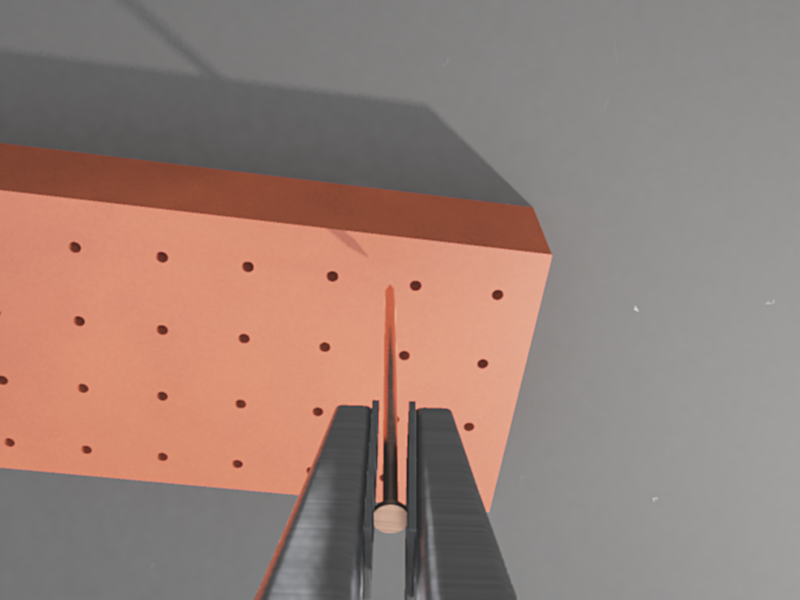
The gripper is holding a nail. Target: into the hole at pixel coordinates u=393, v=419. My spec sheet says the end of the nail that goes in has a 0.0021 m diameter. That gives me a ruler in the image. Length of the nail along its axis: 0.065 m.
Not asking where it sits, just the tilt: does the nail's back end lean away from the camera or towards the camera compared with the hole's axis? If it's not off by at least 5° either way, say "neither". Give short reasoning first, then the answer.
Tip at [390, 285]
50 mm back along its center line: [390, 444]
If it were straight, that would be at [391, 452]
The difference has a component of 7.3 px towards the camera
At about 5.66 px/mm, that's 7.3 / 5.66 = 1.3 mm
Its back end leans asin(1.3 / 50) = 1° that way, so its tip points away from the camera
Final answer: neither
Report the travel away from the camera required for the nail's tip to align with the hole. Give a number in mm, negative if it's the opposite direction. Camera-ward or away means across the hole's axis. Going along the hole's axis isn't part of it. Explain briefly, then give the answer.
Tip at [390, 285], hole at [393, 419]
Gap along the axis ≈ 4.1 mm
Pushed straight in, it lands at [390, 275]
Its miss has a component of 143.9 px towards the camera
Scale that way ≈ 4.1 px/mm
Offset = 143.9 / 4.1 = 35.1 mm
Final answer: 35.1
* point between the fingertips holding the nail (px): [393, 432]
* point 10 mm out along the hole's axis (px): [394, 448]
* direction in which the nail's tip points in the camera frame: [-0.01, -0.46, 0.89]
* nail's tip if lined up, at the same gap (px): [394, 431]
